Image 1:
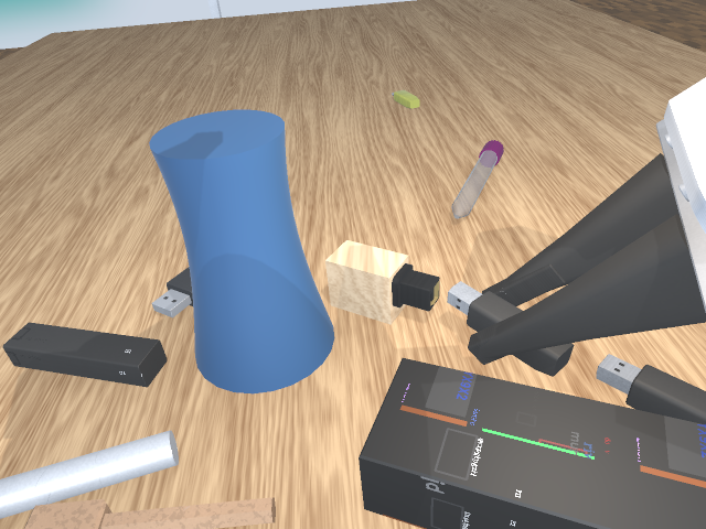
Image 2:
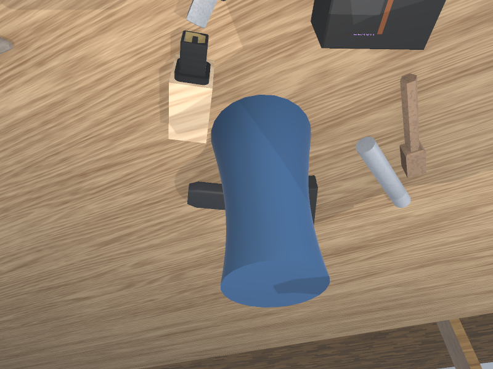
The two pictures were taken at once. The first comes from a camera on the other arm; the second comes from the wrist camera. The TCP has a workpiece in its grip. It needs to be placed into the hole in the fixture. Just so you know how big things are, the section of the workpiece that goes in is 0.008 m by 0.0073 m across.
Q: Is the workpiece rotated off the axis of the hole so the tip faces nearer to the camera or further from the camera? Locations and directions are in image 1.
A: Further
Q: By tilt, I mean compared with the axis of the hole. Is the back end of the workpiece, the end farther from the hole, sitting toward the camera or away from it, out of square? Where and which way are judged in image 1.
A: Toward the camera
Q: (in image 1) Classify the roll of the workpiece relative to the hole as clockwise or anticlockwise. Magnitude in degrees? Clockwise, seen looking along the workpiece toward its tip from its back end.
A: 0.0 deg
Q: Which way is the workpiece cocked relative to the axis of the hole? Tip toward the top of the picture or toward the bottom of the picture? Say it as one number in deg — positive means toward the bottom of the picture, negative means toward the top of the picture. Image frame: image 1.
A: -15.1
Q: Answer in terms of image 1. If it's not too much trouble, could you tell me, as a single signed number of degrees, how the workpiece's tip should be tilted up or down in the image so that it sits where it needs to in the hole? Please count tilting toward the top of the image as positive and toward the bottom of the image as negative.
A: -15.1°
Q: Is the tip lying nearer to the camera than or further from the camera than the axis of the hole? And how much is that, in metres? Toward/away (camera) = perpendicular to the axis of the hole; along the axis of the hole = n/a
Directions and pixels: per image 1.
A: 0.0024 m nearer
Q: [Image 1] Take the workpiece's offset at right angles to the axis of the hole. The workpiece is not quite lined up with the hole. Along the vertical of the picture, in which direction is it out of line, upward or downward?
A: Upward
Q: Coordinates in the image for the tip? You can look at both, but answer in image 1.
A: x=453, y=292
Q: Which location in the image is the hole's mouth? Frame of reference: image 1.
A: x=434, y=294
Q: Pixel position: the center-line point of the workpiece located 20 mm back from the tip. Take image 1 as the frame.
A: x=494, y=318
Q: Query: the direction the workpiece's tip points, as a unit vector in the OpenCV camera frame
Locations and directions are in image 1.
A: [-0.66, -0.46, 0.60]
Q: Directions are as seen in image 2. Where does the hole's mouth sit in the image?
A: x=195, y=37
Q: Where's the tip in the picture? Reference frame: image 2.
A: x=196, y=21
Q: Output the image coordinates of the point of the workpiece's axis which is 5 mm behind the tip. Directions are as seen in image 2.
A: x=201, y=8
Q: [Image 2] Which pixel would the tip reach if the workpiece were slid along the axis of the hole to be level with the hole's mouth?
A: x=194, y=41
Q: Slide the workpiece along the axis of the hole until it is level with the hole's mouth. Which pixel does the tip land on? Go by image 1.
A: x=434, y=287
